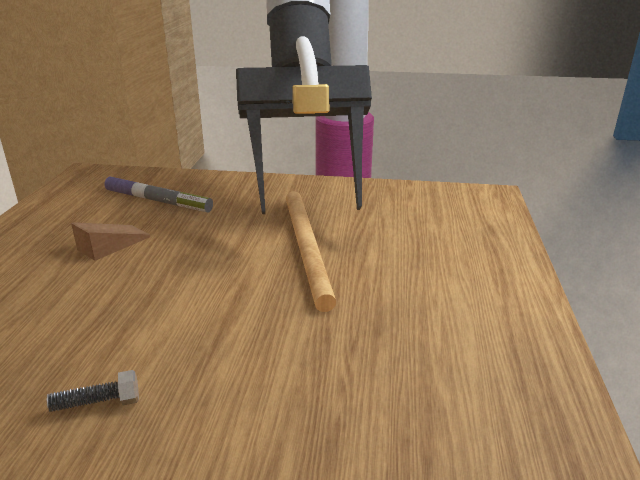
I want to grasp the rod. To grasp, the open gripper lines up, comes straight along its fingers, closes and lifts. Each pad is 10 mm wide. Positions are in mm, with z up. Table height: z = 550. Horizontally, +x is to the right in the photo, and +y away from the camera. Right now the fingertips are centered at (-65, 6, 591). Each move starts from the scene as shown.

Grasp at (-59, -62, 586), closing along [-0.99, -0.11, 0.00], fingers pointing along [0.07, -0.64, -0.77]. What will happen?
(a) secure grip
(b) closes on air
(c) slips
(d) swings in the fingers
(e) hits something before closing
b

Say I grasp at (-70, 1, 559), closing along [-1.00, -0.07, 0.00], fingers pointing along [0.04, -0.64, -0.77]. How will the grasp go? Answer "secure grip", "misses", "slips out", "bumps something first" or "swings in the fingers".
secure grip

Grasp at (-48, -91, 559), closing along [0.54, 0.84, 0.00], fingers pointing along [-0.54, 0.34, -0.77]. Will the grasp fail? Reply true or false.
true

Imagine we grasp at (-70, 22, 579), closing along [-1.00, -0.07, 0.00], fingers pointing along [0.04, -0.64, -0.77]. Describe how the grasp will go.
The fingers miss it, and close on air.

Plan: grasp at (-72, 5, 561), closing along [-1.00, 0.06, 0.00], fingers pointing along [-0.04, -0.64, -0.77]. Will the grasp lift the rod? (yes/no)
yes

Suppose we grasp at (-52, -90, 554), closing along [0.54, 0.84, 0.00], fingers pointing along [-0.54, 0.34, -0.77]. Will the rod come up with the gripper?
No.

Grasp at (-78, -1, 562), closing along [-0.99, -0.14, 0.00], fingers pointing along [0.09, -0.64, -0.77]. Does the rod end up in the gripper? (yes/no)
yes

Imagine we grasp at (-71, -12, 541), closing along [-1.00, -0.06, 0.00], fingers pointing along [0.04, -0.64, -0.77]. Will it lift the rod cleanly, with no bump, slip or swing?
No.

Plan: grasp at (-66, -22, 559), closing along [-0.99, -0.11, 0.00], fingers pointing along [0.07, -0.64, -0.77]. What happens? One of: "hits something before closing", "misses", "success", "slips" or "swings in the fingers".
success

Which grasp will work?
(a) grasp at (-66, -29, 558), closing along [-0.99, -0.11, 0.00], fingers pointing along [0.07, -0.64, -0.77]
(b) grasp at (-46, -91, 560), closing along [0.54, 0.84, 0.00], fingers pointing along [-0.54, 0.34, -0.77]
(a)

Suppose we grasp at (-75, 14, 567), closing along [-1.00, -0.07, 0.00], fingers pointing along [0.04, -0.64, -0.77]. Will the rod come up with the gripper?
No

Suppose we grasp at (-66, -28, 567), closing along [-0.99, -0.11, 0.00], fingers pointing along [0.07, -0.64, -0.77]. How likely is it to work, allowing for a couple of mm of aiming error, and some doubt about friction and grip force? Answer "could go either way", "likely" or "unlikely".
could go either way
